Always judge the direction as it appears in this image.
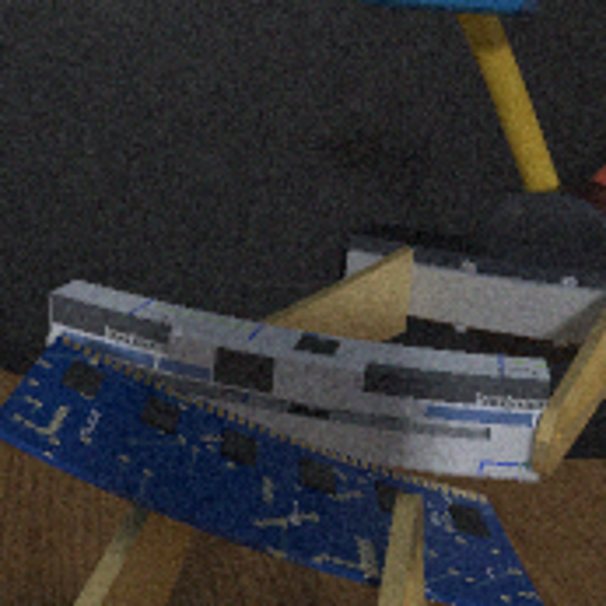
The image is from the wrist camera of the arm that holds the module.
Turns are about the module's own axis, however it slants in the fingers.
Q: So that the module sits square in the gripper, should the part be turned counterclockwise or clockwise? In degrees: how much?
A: Counterclockwise, 25°
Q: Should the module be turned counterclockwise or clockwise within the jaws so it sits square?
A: Counterclockwise
